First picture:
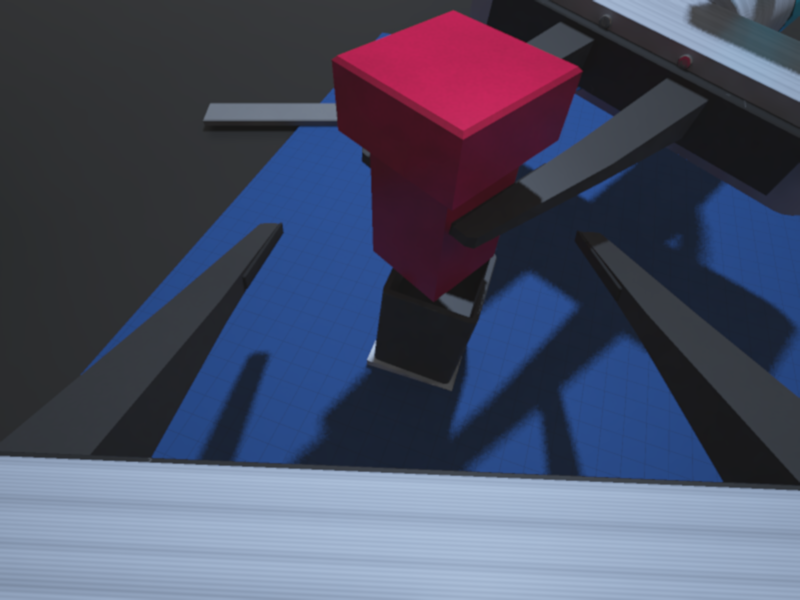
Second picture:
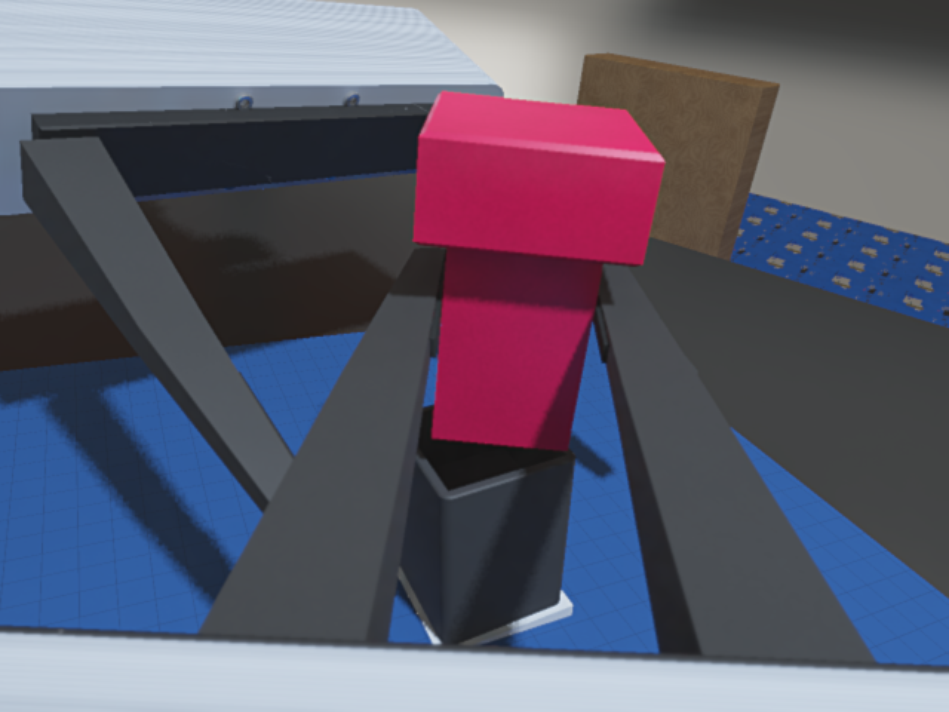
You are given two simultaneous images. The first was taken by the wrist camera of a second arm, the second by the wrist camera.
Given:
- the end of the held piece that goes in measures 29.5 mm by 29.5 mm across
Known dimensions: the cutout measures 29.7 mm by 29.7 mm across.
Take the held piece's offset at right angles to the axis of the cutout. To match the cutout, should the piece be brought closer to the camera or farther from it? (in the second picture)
Closer
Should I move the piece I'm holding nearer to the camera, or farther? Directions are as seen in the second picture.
I should move it nearer.
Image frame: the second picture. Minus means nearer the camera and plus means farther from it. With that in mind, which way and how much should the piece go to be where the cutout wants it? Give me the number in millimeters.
-1.7 mm
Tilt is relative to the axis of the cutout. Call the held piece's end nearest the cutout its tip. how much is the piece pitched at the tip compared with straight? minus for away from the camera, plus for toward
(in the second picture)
+2°
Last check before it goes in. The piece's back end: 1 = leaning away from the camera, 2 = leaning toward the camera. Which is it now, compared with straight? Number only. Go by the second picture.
1
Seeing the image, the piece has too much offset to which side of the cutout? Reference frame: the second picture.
The right
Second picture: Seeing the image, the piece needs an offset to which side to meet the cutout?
The left
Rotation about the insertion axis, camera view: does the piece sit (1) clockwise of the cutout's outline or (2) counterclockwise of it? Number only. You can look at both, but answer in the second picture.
1
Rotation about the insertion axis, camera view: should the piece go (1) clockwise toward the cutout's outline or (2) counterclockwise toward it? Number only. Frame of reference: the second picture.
2
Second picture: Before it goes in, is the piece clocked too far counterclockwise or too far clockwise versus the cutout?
clockwise
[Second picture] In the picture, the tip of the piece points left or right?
left
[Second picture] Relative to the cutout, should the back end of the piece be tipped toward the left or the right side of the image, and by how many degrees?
Toward the left side, 4 degrees
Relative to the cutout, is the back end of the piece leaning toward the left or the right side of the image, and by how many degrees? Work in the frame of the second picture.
Toward the right side, 4 degrees
